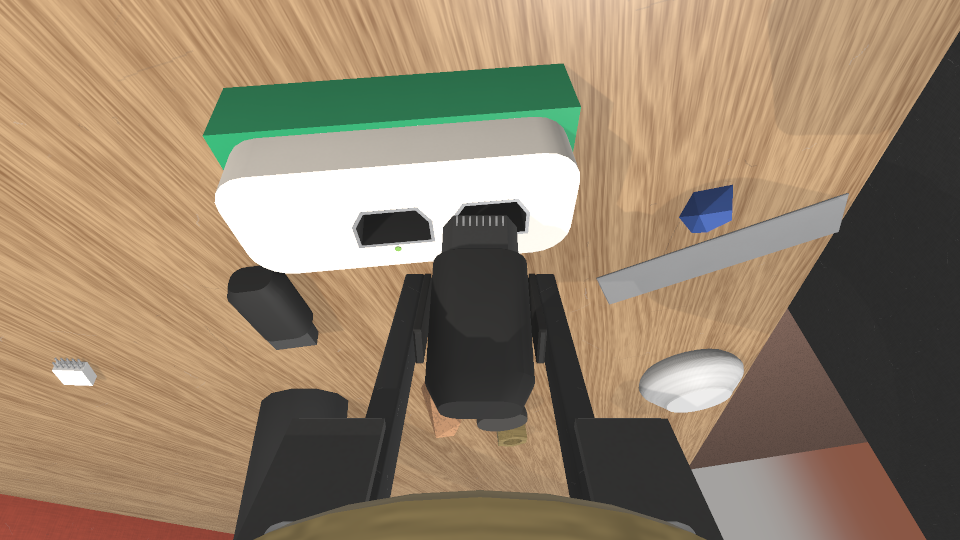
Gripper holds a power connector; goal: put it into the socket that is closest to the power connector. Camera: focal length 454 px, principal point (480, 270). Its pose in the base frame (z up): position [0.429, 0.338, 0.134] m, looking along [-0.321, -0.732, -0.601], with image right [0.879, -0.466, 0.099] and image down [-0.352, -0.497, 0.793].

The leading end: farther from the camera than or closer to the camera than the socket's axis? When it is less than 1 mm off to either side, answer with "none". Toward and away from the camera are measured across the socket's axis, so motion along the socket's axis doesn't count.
Closer

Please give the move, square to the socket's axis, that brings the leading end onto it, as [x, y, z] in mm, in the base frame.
[2.3, -3.8, 0.0]

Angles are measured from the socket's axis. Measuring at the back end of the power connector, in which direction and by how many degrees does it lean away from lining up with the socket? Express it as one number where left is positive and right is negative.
+6°

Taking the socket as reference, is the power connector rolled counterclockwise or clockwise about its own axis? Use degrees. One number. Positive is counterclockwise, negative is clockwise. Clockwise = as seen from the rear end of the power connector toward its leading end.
-1

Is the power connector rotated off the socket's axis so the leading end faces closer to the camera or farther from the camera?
Closer

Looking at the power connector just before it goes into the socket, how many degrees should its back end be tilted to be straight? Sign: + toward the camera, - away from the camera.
+3°

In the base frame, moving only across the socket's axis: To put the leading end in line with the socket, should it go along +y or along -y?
-y

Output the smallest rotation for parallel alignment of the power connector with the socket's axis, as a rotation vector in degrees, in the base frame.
[-1, 7, 0]

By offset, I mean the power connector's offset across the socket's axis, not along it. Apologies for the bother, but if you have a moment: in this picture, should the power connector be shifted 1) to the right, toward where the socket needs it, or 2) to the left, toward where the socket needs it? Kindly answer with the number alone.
1

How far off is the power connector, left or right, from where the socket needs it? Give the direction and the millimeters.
3.6 mm left
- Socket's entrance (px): (490, 219)
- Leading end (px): (479, 229)
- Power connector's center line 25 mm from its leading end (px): (479, 304)
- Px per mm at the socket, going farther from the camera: 2.3
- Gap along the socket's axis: 5.7 mm
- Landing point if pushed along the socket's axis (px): (478, 215)
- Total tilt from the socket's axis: 7 degrees
